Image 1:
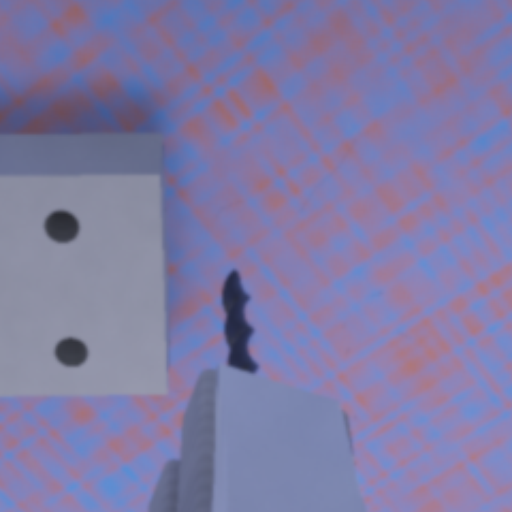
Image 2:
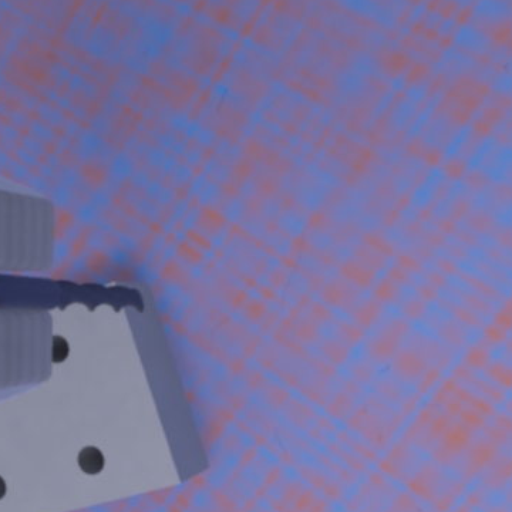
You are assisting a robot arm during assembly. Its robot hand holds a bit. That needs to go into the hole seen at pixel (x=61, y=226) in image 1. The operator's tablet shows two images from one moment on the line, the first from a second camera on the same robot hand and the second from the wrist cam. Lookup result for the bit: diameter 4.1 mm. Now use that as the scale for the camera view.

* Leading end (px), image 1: [234, 282]
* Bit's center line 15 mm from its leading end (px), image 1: [239, 330]
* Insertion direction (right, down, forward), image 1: [-0.02, -0.55, 0.84]
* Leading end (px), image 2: [137, 300]
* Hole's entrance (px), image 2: [56, 349]
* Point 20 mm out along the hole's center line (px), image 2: [6, 354]
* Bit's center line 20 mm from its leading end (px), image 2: [88, 297]
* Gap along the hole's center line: 22.4 mm
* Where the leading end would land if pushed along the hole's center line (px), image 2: [181, 300]
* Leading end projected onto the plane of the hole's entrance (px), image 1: [232, 219]

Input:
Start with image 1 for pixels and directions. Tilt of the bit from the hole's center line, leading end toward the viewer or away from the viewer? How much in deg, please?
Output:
1.2° away

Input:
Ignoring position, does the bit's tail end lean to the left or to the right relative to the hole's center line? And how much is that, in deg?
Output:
1.4° right

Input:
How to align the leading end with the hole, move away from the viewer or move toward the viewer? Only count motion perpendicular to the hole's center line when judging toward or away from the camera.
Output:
Away

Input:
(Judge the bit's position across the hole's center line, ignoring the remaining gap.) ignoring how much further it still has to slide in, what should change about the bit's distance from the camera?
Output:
make it farther

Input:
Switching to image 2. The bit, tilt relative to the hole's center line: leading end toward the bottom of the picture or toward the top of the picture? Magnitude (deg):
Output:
1.3° down

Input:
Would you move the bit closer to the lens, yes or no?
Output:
No
